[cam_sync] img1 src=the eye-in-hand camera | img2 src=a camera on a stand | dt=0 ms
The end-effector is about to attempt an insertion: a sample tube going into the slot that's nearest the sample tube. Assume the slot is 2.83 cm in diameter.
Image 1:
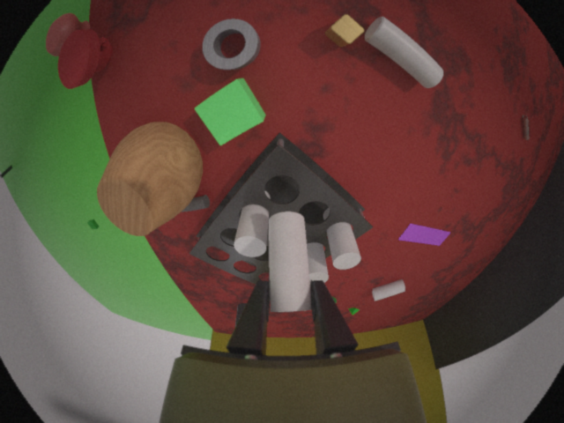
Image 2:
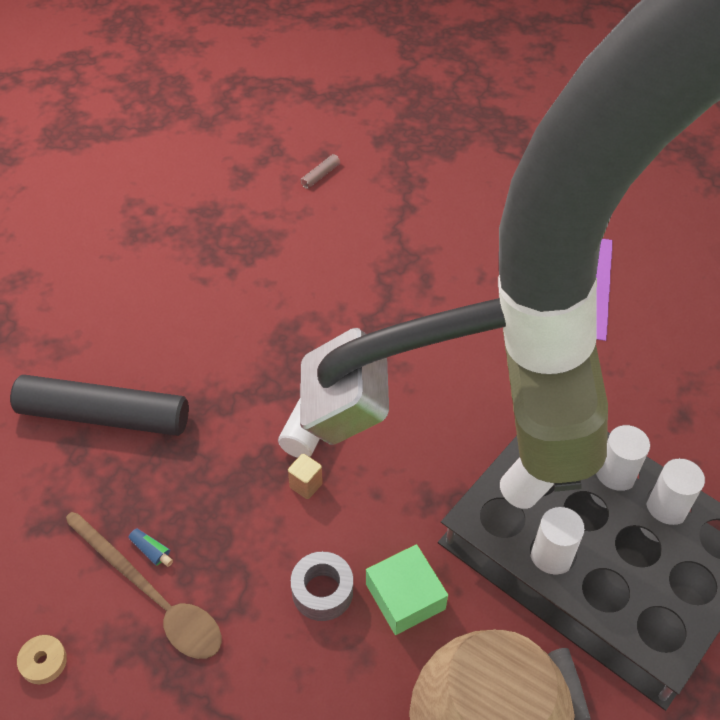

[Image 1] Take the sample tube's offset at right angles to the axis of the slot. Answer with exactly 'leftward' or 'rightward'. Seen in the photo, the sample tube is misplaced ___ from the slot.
rightward
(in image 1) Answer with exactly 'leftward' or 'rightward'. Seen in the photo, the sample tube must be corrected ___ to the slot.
leftward
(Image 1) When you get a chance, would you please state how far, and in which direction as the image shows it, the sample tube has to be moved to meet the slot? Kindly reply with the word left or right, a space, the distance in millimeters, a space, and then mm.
left 3.2 mm
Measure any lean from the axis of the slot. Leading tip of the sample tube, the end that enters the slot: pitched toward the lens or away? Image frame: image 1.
Toward the lens
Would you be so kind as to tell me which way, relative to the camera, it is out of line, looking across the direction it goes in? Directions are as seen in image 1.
Away from the camera
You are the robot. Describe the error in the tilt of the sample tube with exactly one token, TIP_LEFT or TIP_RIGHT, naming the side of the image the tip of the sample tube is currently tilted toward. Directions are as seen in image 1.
TIP_LEFT
